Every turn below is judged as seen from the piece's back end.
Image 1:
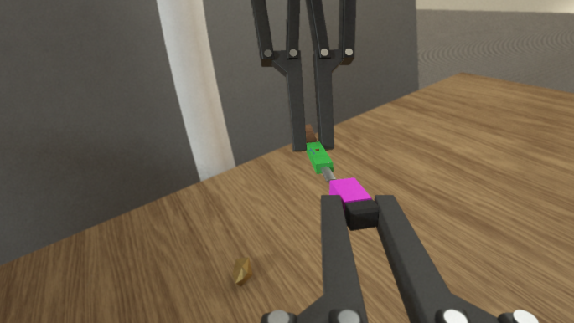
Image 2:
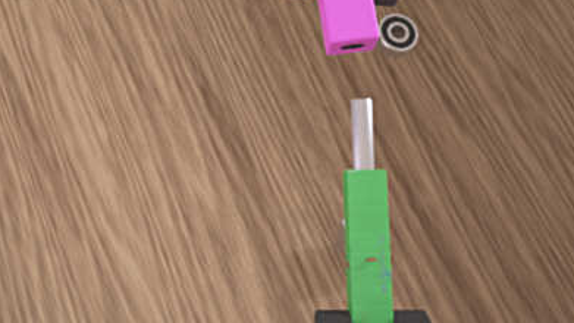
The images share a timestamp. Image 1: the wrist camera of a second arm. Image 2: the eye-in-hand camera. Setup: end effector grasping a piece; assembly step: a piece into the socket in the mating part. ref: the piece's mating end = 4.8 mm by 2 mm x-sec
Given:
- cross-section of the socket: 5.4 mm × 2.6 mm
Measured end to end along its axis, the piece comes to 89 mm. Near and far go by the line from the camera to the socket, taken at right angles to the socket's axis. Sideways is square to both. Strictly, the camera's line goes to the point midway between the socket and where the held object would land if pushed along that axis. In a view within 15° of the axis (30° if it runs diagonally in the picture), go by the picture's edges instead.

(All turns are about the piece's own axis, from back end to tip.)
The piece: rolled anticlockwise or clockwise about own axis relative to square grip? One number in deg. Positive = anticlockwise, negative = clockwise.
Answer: -4

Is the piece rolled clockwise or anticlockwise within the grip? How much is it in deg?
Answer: 4 deg clockwise
